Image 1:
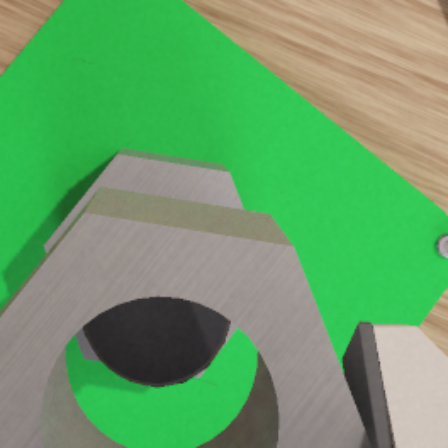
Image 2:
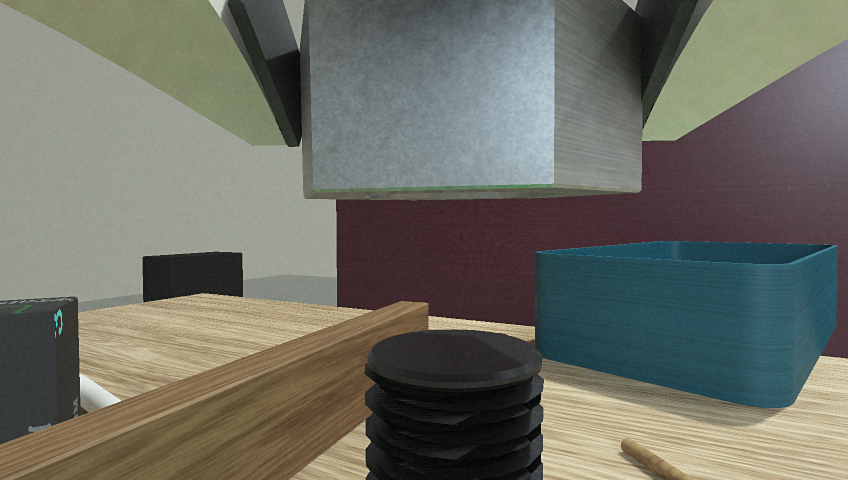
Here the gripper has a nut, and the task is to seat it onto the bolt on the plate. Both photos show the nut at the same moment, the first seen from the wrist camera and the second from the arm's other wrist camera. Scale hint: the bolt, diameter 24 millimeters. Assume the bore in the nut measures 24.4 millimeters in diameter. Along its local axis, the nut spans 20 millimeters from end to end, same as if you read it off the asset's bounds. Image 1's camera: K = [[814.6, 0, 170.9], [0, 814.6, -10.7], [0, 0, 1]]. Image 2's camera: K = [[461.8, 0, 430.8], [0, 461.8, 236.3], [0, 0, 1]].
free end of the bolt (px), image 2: (453, 348)
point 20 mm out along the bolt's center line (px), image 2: (453, 197)
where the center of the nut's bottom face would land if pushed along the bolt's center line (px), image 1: (161, 311)
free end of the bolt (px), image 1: (156, 307)
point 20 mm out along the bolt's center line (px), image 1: (155, 347)
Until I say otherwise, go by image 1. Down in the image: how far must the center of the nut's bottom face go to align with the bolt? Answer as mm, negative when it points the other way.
-1
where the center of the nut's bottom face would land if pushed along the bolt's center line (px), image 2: (459, 349)
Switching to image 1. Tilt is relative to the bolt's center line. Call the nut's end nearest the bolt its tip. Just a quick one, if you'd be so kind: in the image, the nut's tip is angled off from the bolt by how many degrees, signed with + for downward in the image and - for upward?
-1.5°
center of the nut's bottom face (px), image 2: (459, 196)
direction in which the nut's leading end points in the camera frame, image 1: [0.00, 0.11, 0.99]
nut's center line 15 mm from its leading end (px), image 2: (458, 79)
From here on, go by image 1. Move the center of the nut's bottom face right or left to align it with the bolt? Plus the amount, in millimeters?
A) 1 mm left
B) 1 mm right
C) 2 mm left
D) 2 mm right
A
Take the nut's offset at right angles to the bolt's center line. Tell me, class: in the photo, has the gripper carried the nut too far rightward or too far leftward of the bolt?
It has carried it too far rightward.
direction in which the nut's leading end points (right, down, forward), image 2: [0.01, 1.00, 0.06]
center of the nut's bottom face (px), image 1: (161, 352)
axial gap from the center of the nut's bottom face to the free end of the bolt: 20 mm
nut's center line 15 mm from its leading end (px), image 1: (160, 399)
